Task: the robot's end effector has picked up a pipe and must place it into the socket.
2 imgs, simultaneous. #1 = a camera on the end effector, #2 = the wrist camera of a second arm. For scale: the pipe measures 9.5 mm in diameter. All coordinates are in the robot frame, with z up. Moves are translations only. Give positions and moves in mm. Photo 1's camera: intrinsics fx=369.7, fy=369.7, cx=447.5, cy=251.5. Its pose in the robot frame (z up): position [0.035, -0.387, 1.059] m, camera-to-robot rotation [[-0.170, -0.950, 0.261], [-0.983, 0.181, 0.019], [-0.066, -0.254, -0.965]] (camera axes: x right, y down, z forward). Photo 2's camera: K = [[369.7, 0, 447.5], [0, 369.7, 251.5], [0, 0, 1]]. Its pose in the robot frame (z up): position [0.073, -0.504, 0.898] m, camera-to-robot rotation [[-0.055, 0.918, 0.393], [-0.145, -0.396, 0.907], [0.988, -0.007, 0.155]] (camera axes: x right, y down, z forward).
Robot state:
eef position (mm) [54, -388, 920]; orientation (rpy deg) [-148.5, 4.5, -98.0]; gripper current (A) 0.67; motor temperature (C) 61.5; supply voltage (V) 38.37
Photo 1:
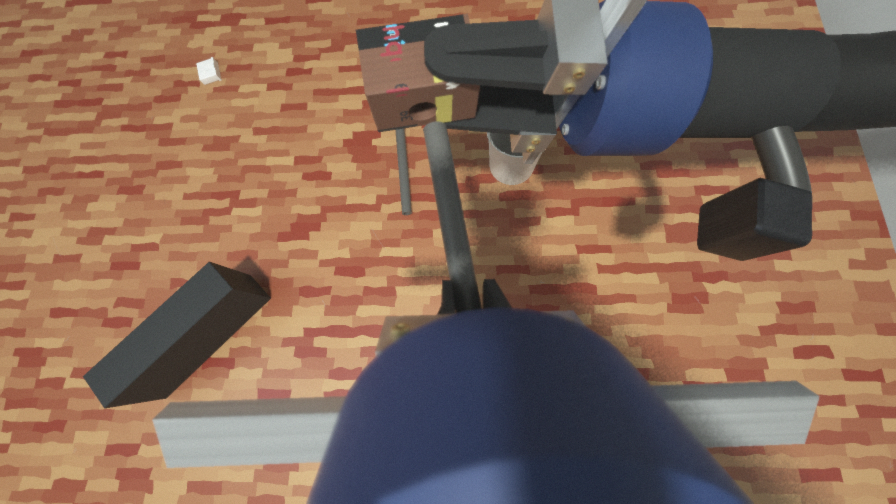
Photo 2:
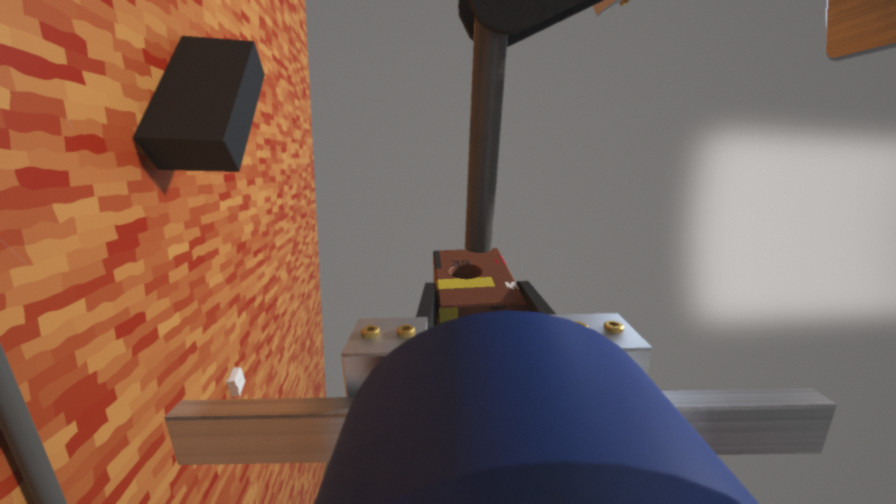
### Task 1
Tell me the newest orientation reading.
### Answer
[-148.5, 4.5, -98.0]
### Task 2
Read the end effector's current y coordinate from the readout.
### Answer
-388 mm
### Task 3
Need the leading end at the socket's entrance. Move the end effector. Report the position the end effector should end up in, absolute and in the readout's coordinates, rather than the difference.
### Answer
[65, -384, 917]
